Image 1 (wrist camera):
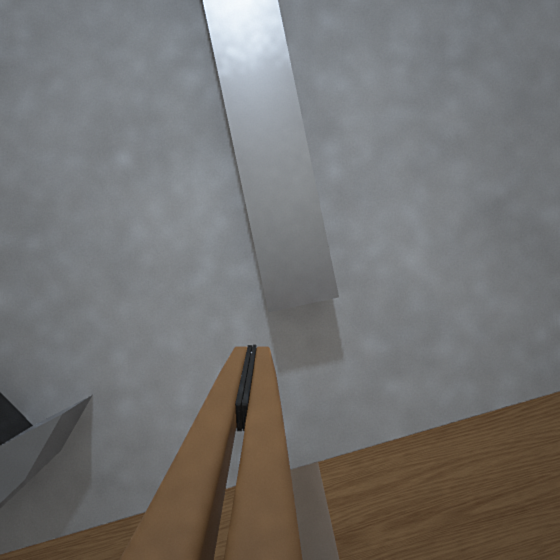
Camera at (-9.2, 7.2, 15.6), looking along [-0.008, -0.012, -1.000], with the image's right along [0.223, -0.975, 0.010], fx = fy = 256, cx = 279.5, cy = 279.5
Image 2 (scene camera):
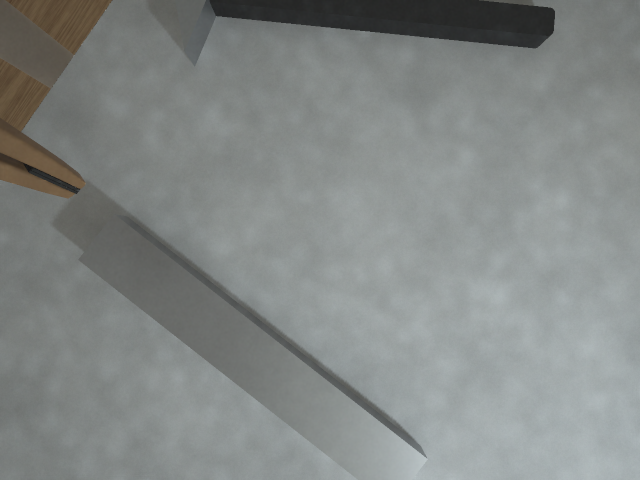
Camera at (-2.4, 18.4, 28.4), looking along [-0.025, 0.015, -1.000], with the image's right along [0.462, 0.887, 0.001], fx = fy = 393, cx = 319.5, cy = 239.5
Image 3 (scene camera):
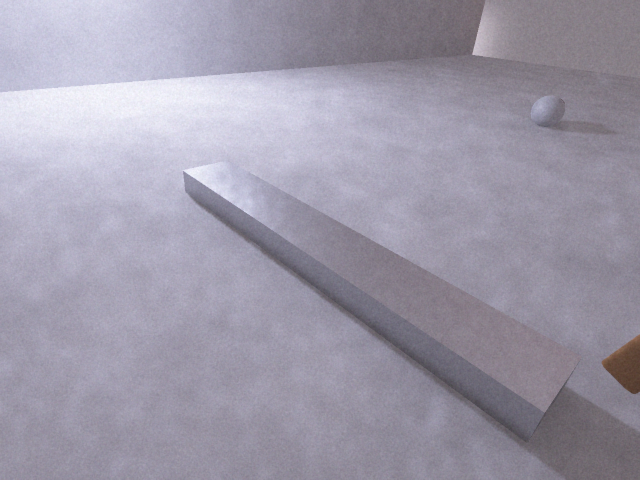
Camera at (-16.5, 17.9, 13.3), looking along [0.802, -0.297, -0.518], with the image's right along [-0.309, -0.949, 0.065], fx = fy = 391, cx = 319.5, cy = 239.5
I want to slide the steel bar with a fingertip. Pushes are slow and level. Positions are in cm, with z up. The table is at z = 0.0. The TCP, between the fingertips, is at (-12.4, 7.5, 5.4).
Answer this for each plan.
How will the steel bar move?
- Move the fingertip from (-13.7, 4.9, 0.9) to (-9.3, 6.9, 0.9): It slides along with almost no turn.
